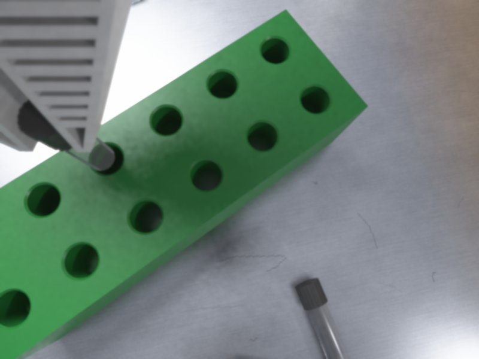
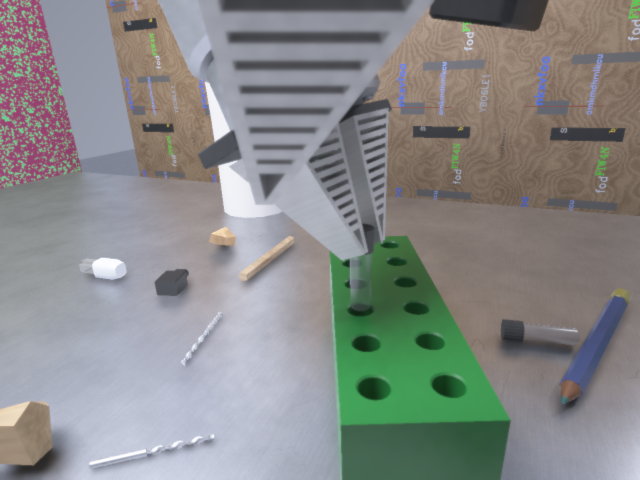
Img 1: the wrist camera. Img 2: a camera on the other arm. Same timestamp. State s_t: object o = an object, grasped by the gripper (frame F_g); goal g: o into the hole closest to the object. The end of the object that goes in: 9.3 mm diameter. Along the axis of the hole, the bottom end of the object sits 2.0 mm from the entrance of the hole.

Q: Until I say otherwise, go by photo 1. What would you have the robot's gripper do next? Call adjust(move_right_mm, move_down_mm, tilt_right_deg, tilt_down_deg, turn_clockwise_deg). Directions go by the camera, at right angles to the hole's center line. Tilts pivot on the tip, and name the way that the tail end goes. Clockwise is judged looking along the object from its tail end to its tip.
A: adjust(0.7, -0.5, 0, 0, 0)
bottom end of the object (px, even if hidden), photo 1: (102, 158)
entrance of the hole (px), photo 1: (106, 158)
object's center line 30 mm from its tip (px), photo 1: (59, 128)
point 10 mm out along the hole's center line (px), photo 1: (95, 150)
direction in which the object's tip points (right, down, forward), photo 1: [-0.04, 0.20, 0.98]
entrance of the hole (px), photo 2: (360, 309)
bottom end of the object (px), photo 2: (360, 306)
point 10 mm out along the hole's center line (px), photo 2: (360, 289)
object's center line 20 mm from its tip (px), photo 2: (360, 266)
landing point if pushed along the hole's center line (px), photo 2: (360, 310)
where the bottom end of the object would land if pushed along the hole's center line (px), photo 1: (104, 160)
